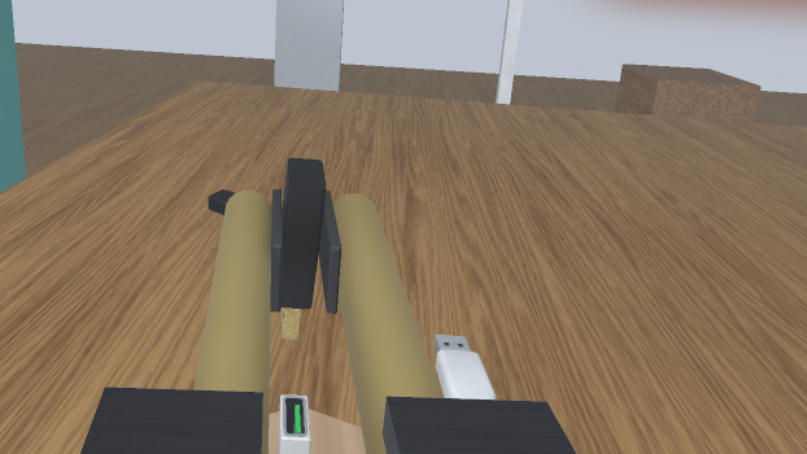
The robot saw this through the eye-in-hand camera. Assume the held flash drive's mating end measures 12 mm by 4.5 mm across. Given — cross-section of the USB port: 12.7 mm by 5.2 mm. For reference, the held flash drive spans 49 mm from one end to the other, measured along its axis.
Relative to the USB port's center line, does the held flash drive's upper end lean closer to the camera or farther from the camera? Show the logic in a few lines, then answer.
If it were straight, the held flash drive would be seen about 53° from end-on
It's seen about 46° from end-on
Its upper end leans 53 - 46 = 7° closer to the camera, so its tip points farther from the camera
=> Closer
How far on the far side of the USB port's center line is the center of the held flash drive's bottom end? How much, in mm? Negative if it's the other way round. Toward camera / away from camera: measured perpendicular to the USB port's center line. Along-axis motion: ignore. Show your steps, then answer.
Tip at (289, 323), USB port at (294, 415)
Gap along the axis ≈ 28.8 mm
Pushed straight in, it lands at (286, 407)
Its miss has a component of 7.1 px farther from the camera
Scale that way ≈ 2.73 px/mm
Offset = 7.1 / 2.73 = 2.6 mm
=> 2.6
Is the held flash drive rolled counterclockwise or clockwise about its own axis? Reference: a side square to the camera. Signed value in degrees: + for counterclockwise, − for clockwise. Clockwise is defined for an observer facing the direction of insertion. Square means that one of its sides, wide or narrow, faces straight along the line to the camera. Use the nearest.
6
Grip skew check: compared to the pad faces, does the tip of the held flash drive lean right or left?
Left
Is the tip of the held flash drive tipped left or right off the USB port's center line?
Left
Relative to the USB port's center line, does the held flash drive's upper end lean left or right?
Right
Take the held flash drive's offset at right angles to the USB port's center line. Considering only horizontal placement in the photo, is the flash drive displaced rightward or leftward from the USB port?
It's displaced leftward.
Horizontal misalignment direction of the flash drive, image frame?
left
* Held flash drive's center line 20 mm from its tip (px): (295, 266)
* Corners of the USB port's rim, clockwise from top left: (285, 398), (302, 398), (305, 434), (286, 433)
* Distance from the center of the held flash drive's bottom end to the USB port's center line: 3.7 mm
